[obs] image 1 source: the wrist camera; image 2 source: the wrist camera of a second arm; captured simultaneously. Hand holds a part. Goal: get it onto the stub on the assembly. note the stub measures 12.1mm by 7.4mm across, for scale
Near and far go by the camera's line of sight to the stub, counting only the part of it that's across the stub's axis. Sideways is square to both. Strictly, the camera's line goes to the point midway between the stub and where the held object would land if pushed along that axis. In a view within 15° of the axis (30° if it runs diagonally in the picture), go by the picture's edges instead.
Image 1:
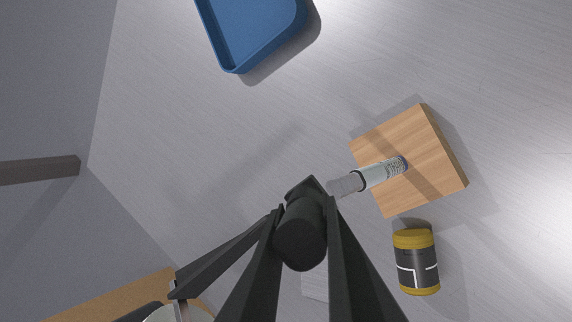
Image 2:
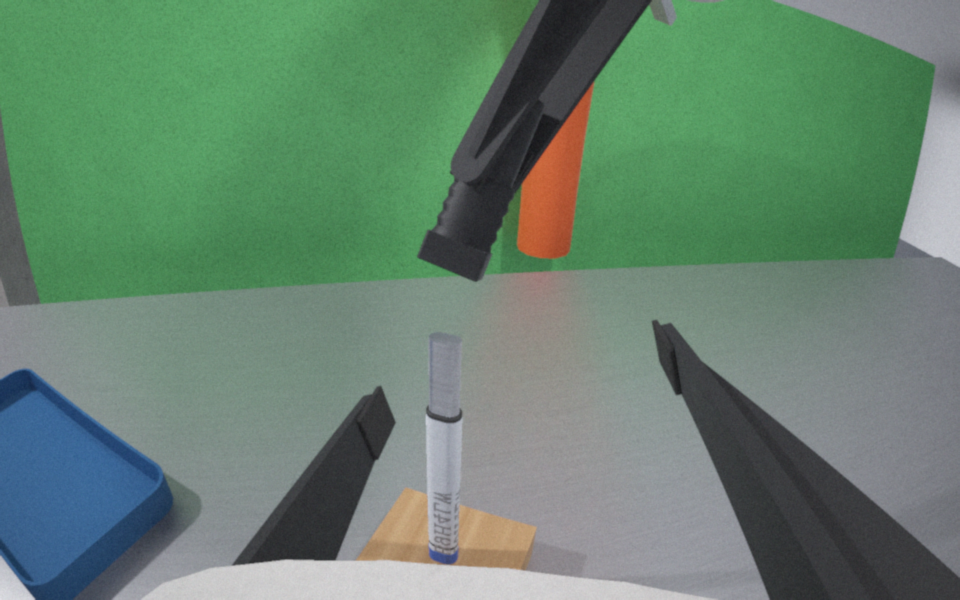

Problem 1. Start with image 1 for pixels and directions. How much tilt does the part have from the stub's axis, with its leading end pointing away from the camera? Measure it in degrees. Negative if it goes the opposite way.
+24

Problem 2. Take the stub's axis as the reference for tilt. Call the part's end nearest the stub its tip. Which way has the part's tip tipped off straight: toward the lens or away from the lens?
Away from the lens, by 24°.

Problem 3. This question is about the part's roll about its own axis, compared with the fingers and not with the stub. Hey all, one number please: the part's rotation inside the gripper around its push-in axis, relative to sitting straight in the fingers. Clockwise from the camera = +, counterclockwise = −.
-23°

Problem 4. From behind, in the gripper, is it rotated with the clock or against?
against

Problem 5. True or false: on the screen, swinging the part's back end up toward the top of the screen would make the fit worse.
False

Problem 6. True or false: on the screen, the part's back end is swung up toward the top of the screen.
False

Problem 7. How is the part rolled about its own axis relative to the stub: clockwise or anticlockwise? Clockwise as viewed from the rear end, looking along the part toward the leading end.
Anticlockwise

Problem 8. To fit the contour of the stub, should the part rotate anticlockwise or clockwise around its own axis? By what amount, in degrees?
Clockwise, 8 deg
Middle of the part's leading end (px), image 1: (311, 200)
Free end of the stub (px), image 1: (333, 190)
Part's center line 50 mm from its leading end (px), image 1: (302, 232)
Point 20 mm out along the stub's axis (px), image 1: (315, 197)
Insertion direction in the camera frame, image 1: [0.58, -0.11, 0.81]
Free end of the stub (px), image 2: (445, 338)
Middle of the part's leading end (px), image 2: (450, 269)
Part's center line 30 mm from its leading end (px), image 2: (484, 185)
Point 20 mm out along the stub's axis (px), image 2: (446, 287)
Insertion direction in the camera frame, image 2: [-0.05, 0.89, 0.45]
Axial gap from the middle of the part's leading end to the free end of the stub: 26.2 mm
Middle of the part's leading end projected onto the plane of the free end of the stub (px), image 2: (448, 337)
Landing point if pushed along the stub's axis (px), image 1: (335, 190)
